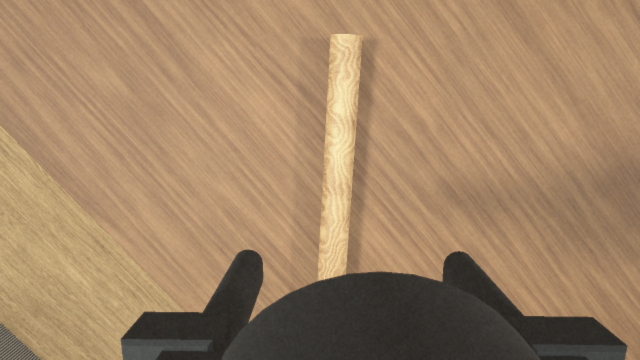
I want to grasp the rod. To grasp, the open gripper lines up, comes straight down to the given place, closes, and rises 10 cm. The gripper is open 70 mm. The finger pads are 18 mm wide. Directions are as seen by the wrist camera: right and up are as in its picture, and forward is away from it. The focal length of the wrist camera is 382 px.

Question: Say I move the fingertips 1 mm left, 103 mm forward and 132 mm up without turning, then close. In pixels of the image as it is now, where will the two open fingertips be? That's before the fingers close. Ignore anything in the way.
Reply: (285, 34) and (391, 34)

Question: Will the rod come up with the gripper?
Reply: Yes
